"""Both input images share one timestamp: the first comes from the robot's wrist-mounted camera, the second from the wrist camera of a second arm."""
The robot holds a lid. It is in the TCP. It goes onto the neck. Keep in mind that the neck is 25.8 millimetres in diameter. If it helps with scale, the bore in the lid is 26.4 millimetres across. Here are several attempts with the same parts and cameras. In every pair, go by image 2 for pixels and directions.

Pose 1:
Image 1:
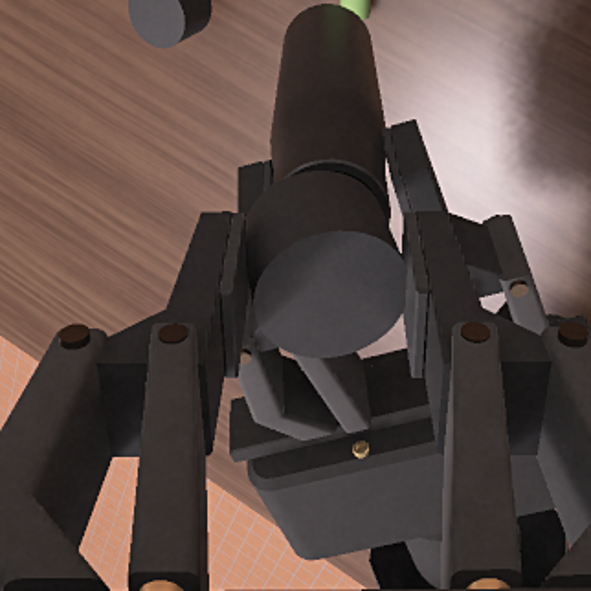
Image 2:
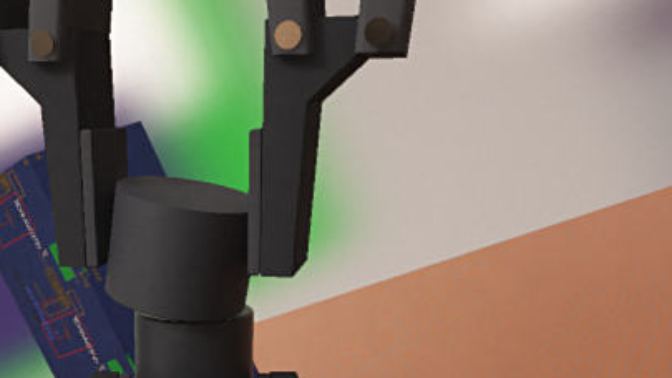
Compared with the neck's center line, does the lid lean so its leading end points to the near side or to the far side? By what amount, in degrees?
8° to the far side

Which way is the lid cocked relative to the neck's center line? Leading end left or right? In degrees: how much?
8° left

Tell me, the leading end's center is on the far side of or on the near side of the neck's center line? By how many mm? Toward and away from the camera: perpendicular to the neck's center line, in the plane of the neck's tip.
1.1 mm to the near side

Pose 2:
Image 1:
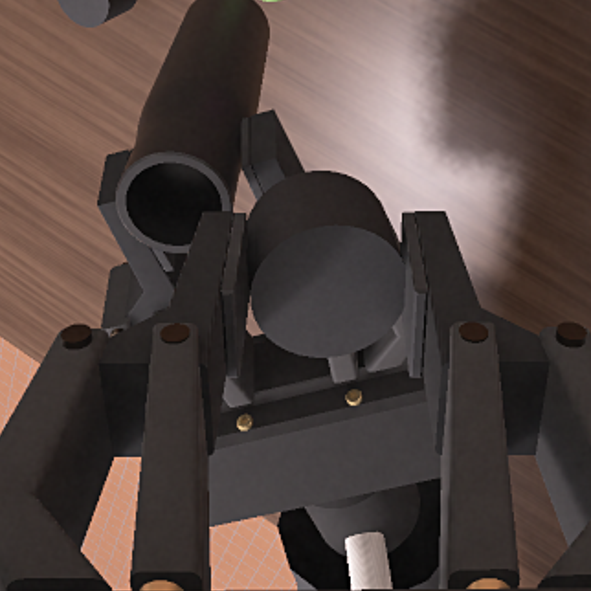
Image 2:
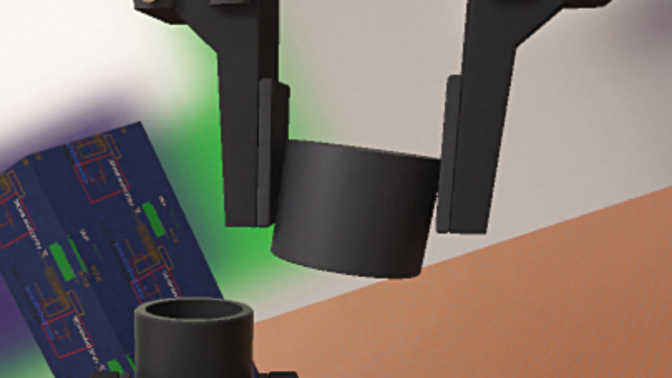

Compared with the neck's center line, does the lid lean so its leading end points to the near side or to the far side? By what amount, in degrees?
1° to the far side

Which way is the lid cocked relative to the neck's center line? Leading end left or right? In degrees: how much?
7° left

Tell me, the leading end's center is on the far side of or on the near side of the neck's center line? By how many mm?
6.5 mm to the near side

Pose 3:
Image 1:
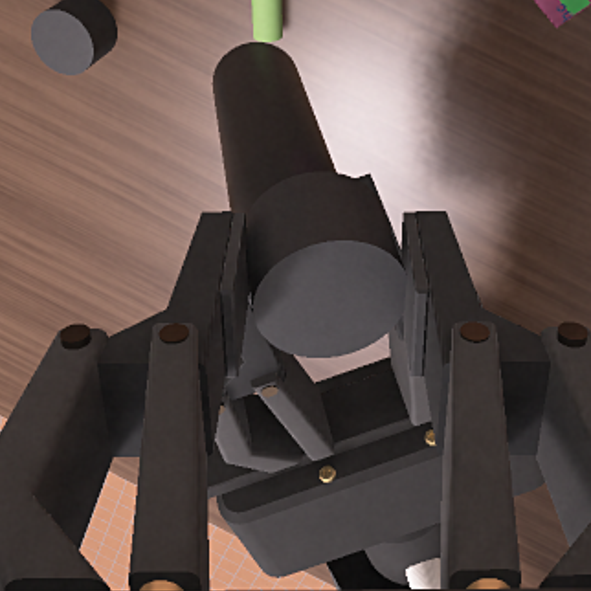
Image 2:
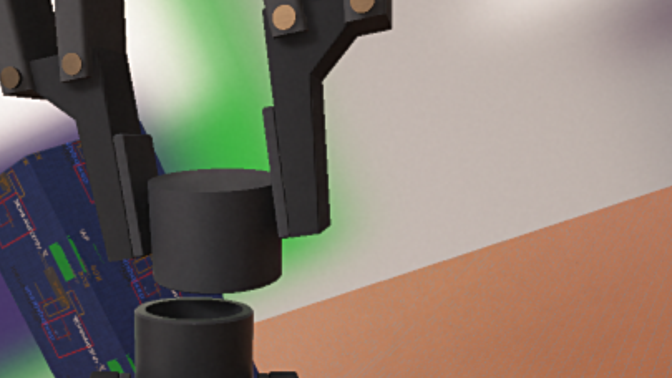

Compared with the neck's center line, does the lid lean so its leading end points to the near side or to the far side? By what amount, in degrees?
7° to the far side

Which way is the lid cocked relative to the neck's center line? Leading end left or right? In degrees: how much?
2° right

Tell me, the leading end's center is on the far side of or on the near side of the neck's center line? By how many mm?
16.0 mm to the far side

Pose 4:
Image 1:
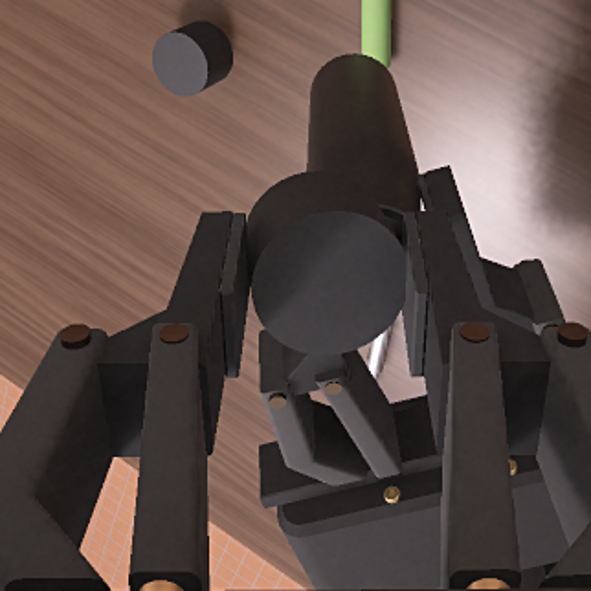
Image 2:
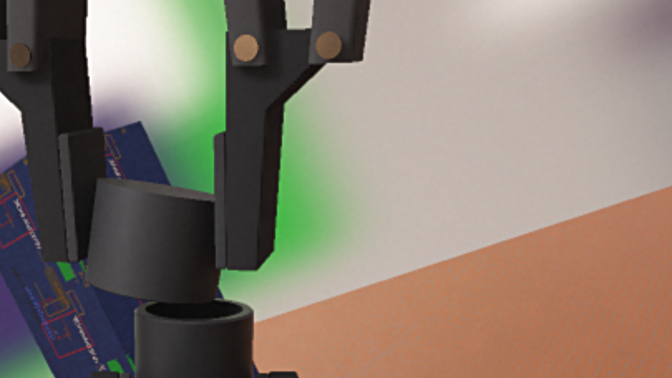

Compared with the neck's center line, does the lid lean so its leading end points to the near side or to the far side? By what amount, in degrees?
1° to the far side

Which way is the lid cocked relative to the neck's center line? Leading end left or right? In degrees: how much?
9° left

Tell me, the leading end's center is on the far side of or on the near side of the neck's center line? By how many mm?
10.1 mm to the far side
